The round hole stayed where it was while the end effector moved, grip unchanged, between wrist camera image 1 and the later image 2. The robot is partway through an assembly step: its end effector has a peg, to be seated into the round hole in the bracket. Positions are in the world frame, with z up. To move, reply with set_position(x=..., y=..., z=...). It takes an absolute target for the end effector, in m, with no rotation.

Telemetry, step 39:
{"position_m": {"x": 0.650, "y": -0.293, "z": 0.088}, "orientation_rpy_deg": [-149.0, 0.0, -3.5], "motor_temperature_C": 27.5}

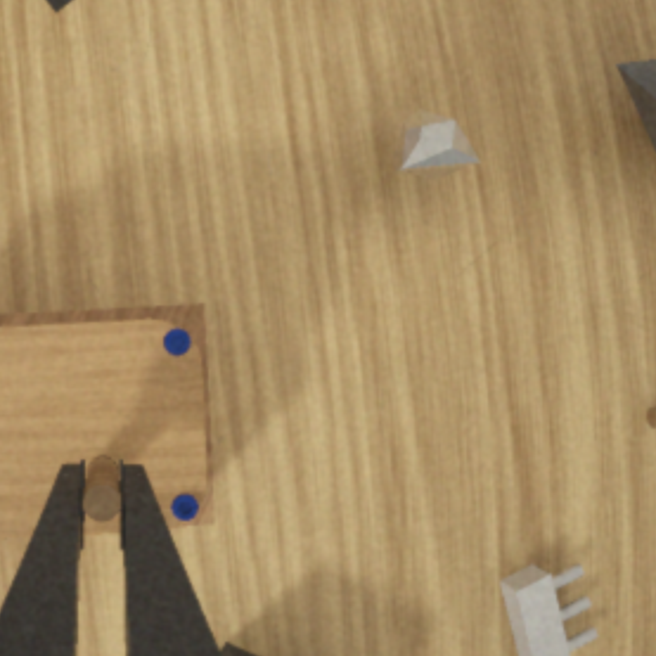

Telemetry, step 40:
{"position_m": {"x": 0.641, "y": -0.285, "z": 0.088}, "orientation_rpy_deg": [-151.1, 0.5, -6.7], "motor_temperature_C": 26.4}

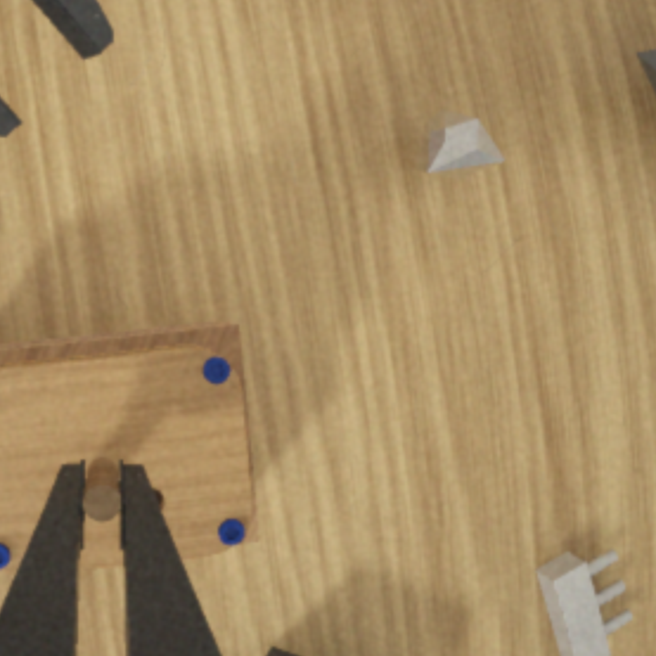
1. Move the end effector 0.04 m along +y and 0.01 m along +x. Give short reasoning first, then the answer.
Now at {"x": 0.641, "y": -0.285, "z": 0.088}
Move by {"x": 0.010, "y": 0.040, "z": 0.000}
x: 0.641 + 0.010 = 0.651
y: -0.285 + 0.040 = -0.245
z: 0.088 + 0.000 = 0.088
=> set_position(x=0.651, y=-0.245, z=0.088)
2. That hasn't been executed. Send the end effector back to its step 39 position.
set_position(x=0.650, y=-0.293, z=0.088)
